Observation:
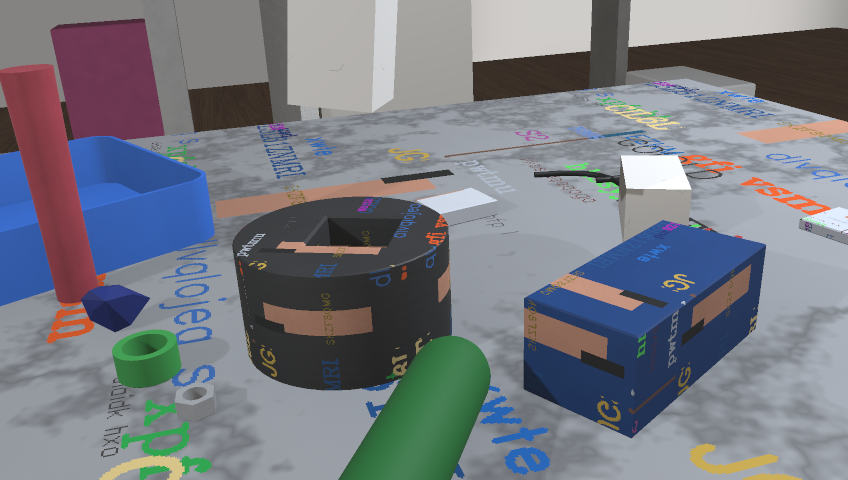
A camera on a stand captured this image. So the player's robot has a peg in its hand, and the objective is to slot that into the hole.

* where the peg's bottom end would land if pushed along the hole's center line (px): x=353, y=231
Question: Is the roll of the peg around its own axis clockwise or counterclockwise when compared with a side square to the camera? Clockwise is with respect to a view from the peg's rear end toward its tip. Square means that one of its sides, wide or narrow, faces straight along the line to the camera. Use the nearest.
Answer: clockwise
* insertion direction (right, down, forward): [0.05, 0.93, 0.37]
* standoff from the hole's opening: 50.6 mm
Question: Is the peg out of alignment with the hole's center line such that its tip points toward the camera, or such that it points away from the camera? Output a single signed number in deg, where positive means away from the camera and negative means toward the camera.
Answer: -1
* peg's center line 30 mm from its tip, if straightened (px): x=335, y=15
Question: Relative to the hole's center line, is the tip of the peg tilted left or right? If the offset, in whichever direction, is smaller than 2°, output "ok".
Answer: left
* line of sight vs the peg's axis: 80°
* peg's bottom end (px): x=342, y=101
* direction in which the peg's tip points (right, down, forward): [-0.06, 0.94, 0.34]
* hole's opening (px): x=354, y=230
